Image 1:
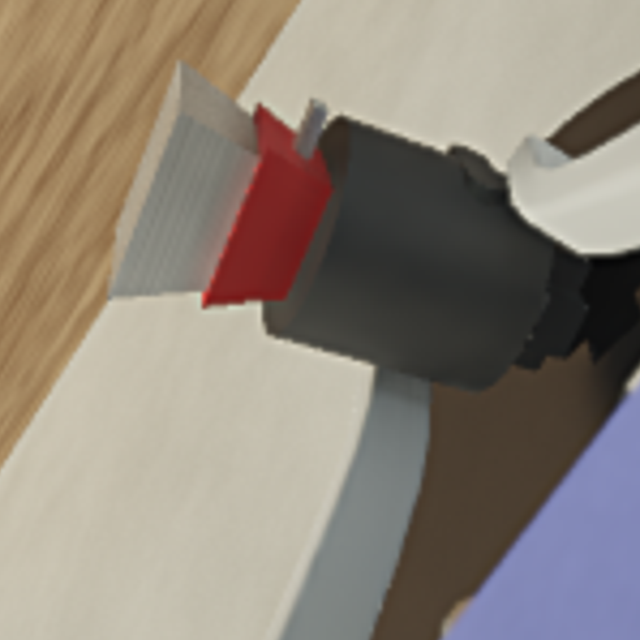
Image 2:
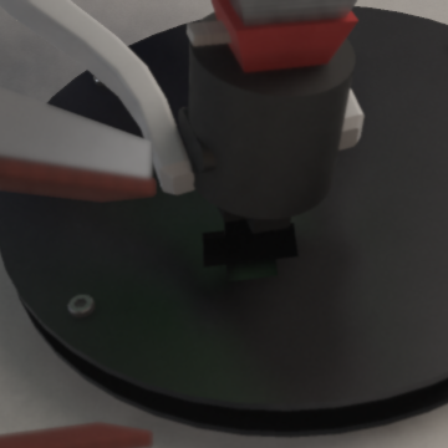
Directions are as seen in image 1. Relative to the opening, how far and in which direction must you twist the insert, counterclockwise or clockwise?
Twist it 16° clockwise.
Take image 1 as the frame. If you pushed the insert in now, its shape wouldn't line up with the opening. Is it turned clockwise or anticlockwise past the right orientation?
It's turned anticlockwise past it.
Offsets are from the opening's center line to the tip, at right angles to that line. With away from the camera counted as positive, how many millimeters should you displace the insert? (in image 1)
2.5 mm
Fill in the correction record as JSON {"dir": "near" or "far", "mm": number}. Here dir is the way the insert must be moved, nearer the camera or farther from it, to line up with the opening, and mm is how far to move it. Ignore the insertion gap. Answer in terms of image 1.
{"dir": "far", "mm": 2.5}
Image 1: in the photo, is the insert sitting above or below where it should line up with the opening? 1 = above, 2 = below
2
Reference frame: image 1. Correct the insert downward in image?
No
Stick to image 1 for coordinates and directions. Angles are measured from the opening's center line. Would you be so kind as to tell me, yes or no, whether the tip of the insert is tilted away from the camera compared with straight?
No
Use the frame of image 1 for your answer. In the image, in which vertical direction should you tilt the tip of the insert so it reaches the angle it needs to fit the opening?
Down
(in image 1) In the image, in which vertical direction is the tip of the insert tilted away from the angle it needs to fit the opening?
Up
